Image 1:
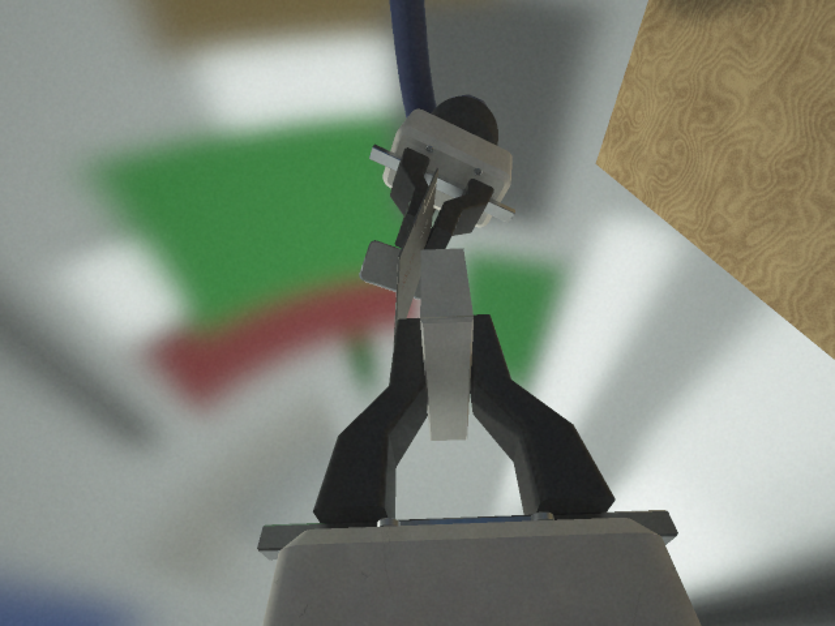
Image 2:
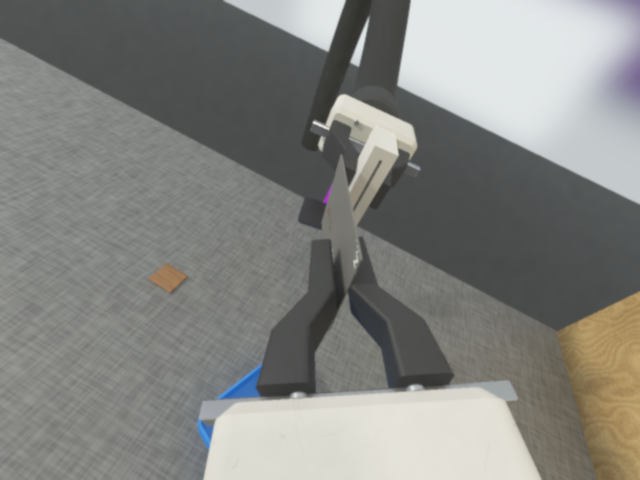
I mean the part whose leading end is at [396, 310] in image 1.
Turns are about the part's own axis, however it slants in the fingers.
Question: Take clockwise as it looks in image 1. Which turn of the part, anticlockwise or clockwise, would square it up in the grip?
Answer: clockwise
